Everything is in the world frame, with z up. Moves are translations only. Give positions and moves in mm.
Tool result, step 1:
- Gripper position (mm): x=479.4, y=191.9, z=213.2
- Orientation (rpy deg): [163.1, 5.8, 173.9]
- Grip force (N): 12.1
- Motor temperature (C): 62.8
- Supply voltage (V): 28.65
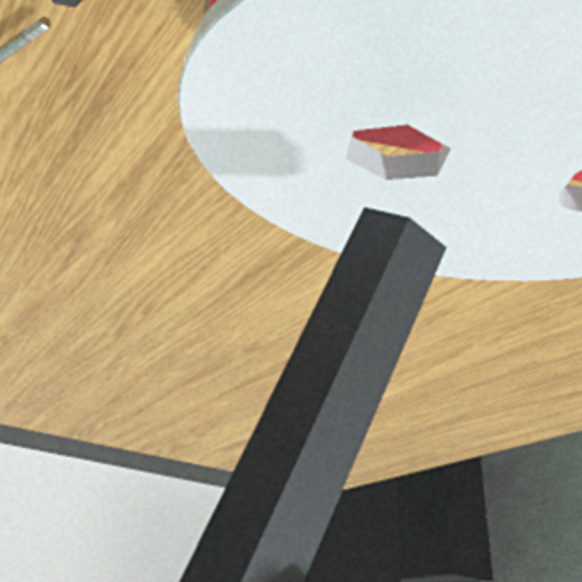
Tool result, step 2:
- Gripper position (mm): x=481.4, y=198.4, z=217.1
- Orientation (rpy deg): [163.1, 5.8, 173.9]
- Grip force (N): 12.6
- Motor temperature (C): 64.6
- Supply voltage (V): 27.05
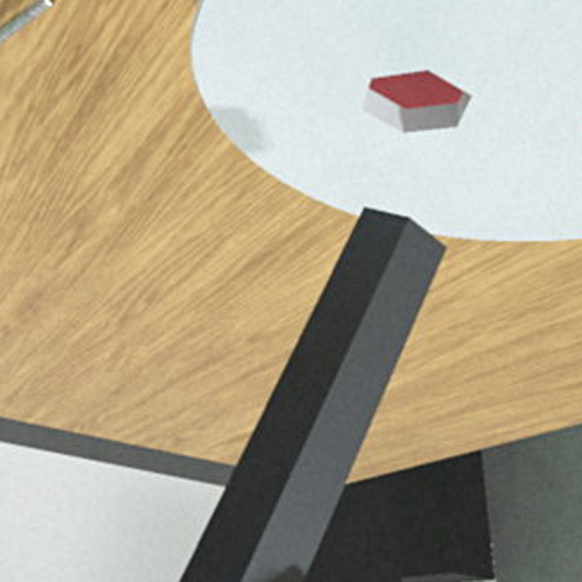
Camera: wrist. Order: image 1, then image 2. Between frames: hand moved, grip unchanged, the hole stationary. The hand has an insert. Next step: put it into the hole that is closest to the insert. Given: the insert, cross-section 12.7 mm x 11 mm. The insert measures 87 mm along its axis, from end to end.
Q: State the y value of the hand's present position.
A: 198.4
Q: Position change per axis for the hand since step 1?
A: x=2.0, y=6.5, z=3.9
